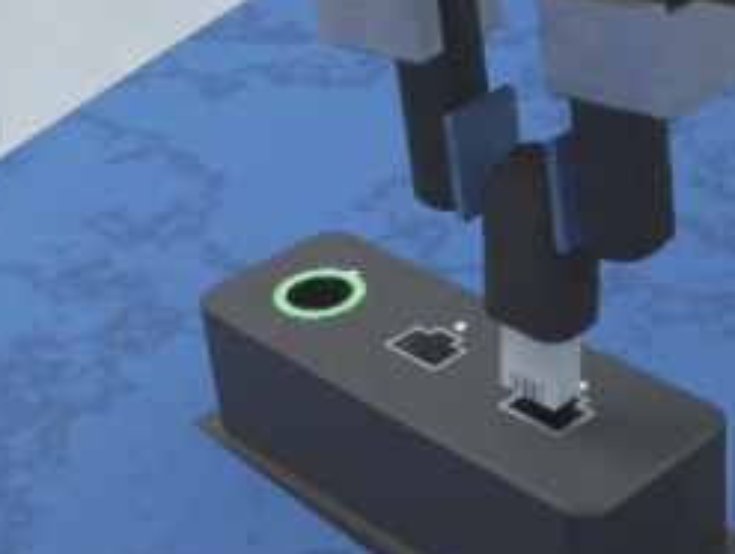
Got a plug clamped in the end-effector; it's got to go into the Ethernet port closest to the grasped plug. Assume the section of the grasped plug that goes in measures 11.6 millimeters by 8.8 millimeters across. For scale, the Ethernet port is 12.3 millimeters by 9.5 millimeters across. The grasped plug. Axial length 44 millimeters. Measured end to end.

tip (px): (540, 389)
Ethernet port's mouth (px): (546, 409)
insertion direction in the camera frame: [0.02, 0.87, 0.50]
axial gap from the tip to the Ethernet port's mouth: 5 mm
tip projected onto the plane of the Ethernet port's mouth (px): (541, 411)
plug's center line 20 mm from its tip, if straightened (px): (533, 286)

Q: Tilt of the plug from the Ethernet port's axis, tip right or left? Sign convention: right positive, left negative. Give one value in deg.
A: -3

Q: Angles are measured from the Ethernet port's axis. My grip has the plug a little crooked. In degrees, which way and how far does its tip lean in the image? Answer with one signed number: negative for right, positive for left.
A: 3°

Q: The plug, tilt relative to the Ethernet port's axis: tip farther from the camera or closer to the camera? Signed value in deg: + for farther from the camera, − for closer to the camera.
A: 3

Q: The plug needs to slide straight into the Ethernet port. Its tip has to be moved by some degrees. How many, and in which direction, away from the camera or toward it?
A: 3 degrees, toward the camera.

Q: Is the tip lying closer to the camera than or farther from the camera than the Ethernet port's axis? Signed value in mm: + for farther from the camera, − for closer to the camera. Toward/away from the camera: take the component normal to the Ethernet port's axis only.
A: 0
